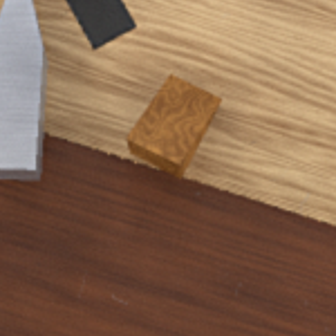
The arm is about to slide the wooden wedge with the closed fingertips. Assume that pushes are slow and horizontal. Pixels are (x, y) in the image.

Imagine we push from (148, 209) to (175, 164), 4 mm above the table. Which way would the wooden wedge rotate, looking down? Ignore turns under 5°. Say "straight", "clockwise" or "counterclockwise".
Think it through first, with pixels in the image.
In the image, it goes mostly up.
The center of mass is at (169, 132).
The push's line passes right of the center of mass.
Pushing up, right of the center of mass, turns it counterclockwise.
Answer: counterclockwise
